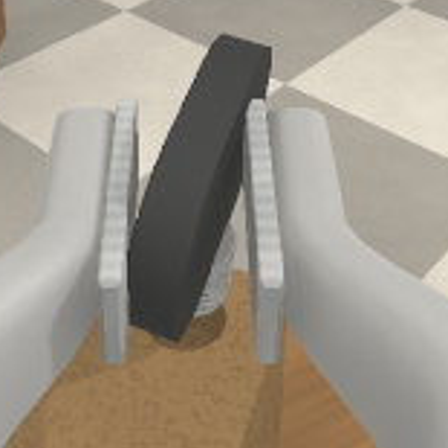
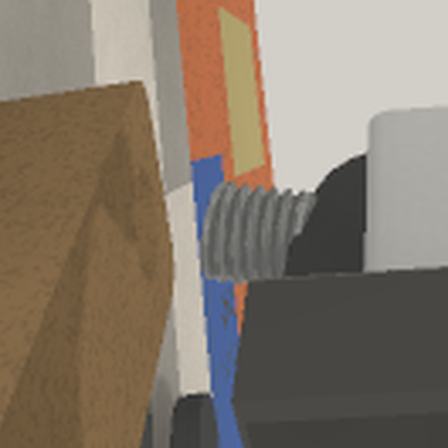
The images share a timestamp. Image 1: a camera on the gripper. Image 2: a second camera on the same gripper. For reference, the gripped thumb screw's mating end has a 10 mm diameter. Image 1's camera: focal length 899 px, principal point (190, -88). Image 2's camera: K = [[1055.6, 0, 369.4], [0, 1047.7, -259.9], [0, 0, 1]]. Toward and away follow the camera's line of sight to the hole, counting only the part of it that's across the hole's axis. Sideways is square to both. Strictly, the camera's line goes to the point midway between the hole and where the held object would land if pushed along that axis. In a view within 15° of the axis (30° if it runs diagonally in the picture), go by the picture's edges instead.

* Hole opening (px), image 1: (184, 317)
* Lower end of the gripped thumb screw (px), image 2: (214, 229)
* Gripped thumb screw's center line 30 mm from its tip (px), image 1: (208, 132)
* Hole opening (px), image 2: (146, 223)
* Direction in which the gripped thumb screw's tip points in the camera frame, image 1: [-0.06, 0.79, 0.61]
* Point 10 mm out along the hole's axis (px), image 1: (184, 257)
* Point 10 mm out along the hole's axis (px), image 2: (239, 208)
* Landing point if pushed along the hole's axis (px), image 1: (192, 325)
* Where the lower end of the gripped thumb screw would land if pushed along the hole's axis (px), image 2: (147, 240)

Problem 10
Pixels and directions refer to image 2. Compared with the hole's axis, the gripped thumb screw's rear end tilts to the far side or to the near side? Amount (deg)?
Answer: Near side, 9°

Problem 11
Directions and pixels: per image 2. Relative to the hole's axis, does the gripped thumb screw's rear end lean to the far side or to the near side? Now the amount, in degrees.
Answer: Near side, 9°
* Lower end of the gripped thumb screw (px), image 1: (191, 282)
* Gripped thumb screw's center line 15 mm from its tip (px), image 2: (352, 247)
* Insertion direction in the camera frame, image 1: [0.00, 0.93, 0.36]

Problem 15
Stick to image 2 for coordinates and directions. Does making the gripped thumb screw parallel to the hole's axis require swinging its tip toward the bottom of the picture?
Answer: Yes

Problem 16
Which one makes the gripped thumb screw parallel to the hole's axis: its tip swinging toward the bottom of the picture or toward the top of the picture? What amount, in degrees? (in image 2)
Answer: Down, 14°
